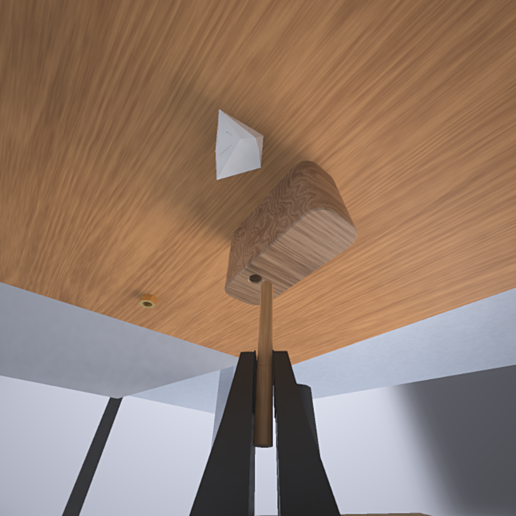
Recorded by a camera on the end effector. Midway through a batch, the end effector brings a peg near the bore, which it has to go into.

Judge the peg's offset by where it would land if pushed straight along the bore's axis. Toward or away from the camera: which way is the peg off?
Toward the camera
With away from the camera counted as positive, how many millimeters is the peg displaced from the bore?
-1.9 mm
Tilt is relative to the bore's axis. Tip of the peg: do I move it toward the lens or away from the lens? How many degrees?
Toward the lens, 4°
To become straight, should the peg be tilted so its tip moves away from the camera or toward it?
It should be tilted so its tip moves toward the camera.
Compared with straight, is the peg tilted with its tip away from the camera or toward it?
It's tilted with its tip away from the camera.
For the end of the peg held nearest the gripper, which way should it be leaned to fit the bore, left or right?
right
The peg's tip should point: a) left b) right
a
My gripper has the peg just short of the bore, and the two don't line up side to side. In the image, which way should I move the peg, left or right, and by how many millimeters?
Left, 6.4 mm
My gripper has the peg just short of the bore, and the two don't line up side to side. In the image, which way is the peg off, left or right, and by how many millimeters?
Right, 6.4 mm
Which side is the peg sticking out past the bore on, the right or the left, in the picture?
right
